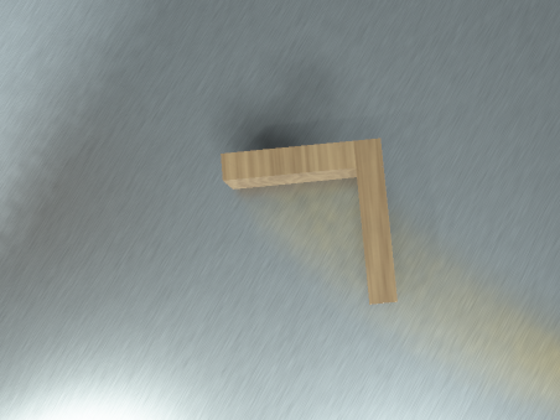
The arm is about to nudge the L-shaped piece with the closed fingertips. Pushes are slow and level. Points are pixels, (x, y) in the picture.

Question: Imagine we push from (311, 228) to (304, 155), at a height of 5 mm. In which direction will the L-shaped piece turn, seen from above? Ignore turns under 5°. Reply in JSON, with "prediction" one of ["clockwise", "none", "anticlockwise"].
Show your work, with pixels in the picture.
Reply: In the picture, it goes mostly up.
The center of mass is at (337, 197).
The push's line passes left of the center of mass.
Pushing up, left of the center of mass, turns it clockwise.
Answer: {"prediction": "clockwise"}
